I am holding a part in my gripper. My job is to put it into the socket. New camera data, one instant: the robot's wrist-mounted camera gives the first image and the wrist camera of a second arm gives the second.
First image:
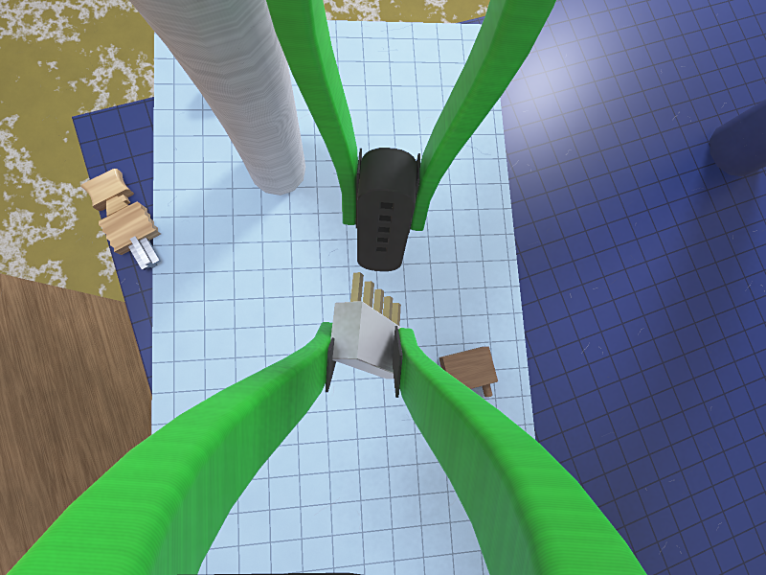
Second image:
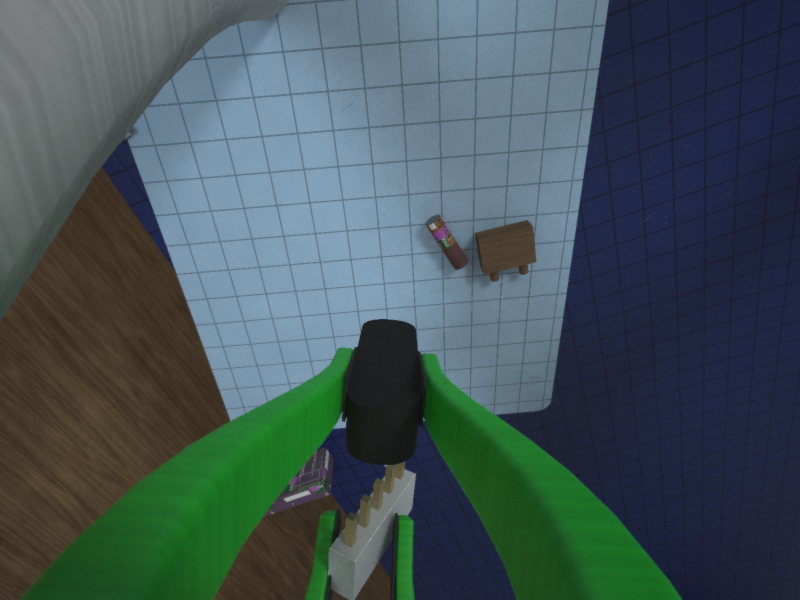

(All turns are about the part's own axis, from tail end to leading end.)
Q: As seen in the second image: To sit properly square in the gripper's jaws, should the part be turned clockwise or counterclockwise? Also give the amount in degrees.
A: 26° counterclockwise

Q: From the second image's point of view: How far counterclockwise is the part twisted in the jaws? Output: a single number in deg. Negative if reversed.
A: -26

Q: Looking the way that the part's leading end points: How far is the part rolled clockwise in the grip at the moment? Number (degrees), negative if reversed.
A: -26

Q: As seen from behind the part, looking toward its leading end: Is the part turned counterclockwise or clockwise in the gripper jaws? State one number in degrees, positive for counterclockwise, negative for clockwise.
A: 26
